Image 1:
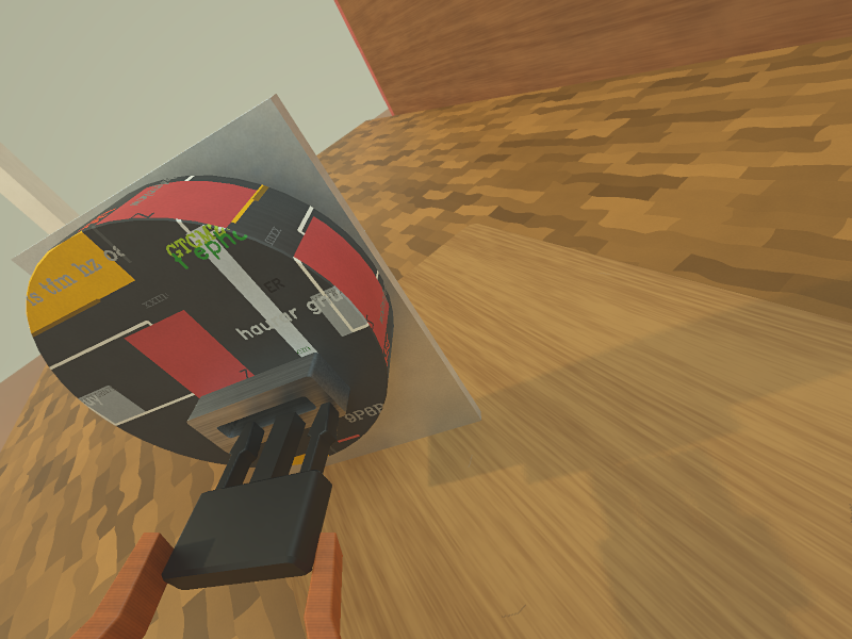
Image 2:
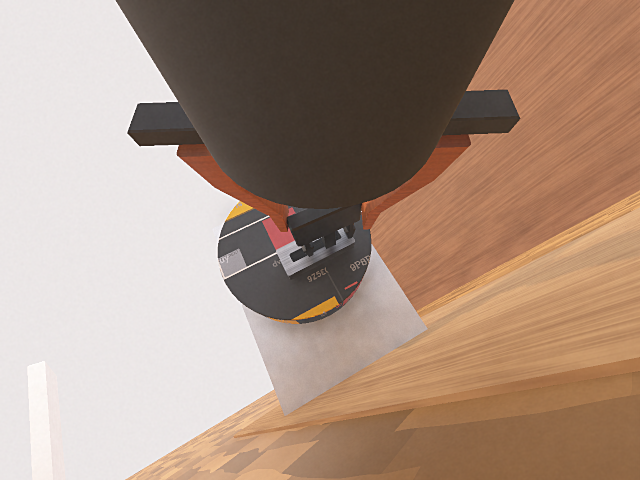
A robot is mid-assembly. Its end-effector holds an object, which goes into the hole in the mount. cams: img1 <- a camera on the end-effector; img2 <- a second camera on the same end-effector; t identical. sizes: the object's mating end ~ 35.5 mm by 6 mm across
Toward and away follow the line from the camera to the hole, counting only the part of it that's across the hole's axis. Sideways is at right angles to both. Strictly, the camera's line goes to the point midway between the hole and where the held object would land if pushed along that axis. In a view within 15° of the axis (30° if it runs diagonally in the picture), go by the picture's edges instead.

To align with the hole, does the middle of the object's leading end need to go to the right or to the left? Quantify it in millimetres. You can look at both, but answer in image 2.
left, 9 mm
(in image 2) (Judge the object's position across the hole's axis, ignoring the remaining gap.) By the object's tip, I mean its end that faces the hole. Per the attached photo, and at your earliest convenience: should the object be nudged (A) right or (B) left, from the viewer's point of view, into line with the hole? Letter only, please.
B
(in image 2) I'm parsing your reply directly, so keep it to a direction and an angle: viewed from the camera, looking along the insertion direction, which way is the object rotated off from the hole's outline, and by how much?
clockwise 4°
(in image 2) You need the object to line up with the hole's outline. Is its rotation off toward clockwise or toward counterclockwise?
It's off toward clockwise.
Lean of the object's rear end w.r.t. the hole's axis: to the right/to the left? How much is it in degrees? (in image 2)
left, 3 deg
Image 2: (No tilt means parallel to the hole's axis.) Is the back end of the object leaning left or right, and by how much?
Left, 3°
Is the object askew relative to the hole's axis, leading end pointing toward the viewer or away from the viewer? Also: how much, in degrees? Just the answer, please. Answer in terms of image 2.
0 deg
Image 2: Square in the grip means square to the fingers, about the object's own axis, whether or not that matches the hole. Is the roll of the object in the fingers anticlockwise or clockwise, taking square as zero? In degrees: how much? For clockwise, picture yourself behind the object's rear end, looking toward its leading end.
anticlockwise, 23 deg
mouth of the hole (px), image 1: [265, 418]
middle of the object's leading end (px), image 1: [291, 418]
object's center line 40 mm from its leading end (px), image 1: [241, 552]
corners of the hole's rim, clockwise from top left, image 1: [215, 427], [304, 395], [317, 408], [229, 438]
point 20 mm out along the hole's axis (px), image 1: [243, 475]
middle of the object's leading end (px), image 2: [329, 243]
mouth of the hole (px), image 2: [315, 245]
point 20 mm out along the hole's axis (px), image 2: [313, 233]
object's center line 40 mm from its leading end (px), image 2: [325, 213]
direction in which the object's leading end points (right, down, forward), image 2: [0.08, 0.40, 0.91]
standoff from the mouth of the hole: 1 mm
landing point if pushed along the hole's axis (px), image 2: [329, 243]
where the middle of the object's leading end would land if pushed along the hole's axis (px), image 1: [292, 416]
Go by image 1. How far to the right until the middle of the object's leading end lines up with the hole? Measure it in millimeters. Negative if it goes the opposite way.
-8
